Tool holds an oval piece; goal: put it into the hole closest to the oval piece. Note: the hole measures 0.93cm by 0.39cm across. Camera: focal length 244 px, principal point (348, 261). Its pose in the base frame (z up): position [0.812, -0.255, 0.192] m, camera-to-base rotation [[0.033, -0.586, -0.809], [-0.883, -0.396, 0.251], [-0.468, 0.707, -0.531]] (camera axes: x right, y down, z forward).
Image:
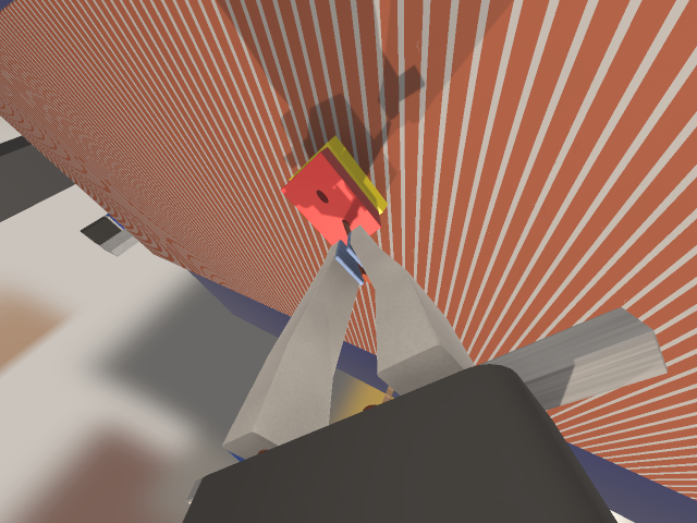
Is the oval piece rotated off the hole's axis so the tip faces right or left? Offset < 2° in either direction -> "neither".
Left
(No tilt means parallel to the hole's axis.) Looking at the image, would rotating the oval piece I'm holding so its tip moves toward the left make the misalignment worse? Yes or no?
Yes
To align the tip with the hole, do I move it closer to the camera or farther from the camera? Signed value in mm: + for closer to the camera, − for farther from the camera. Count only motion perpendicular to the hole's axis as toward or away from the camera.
+0.5
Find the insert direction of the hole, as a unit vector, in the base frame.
[-0.41, 0.37, -0.83]
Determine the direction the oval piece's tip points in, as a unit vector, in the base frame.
[-0.40, 0.55, -0.73]
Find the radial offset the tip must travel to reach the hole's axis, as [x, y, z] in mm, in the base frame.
[0.5, 0.4, -0.1]
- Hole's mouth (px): (346, 223)
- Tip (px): (346, 225)
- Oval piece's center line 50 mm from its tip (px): (357, 253)
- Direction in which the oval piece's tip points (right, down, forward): [-0.15, -0.50, 0.85]
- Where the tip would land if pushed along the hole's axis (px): (346, 224)
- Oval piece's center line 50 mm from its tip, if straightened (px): (341, 253)
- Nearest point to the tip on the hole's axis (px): (345, 224)
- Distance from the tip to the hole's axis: 0.7 mm
